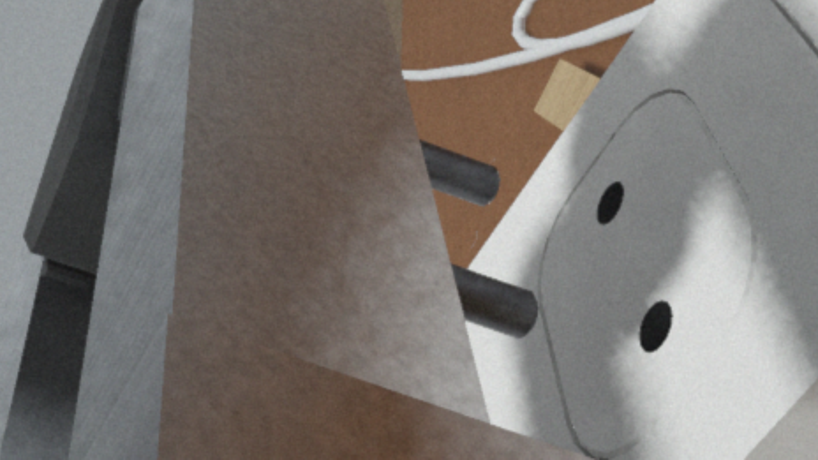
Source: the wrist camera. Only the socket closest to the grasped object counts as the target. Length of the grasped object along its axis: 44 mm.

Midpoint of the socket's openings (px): (631, 259)
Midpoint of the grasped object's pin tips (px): (508, 246)
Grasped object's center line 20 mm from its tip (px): (318, 180)
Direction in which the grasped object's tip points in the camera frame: [0.93, 0.35, 0.15]
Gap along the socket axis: 11 mm
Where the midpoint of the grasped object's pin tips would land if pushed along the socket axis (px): (607, 291)
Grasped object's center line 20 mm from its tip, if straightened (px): (323, 163)
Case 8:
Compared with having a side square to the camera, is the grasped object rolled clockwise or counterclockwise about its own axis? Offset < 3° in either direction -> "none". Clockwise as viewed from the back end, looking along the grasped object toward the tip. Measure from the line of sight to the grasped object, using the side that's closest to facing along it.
Clockwise
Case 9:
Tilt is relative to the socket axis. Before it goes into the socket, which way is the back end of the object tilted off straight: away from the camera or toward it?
The back end is tilted 2° toward the camera.
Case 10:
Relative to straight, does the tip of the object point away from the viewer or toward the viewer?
away
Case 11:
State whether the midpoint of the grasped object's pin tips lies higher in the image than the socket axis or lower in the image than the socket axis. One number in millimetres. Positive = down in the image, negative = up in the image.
4
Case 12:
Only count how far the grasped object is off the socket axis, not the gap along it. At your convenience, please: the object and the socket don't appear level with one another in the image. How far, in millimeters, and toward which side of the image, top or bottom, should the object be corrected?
Toward the top, 4 mm
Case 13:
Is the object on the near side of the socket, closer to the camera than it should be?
No
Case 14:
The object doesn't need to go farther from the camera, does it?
No, it doesn't.
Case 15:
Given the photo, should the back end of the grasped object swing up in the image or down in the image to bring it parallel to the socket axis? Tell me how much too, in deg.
5° up
